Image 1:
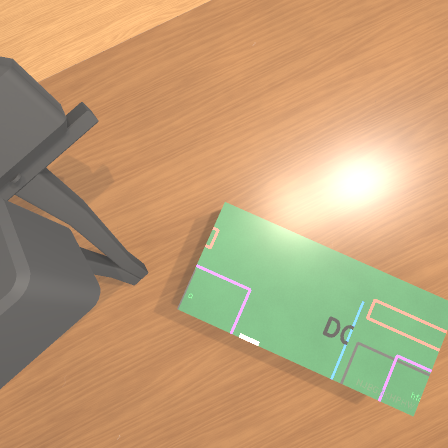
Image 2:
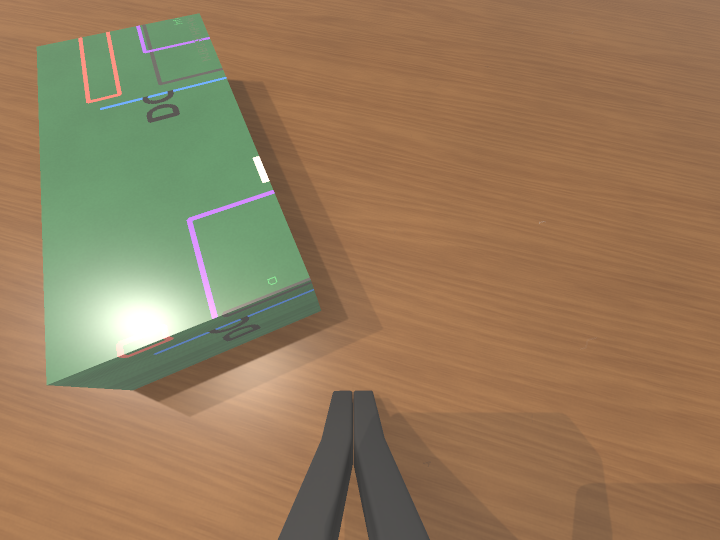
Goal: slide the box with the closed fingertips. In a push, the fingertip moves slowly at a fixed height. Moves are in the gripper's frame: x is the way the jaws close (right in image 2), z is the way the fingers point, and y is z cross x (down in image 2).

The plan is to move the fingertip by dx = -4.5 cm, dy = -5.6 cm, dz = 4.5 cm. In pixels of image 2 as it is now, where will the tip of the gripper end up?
(251, 228)

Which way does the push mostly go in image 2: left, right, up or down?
up

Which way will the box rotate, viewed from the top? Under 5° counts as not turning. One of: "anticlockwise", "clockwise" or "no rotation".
anticlockwise

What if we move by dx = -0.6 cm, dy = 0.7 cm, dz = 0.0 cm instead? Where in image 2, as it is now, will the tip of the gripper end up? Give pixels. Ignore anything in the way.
(336, 421)
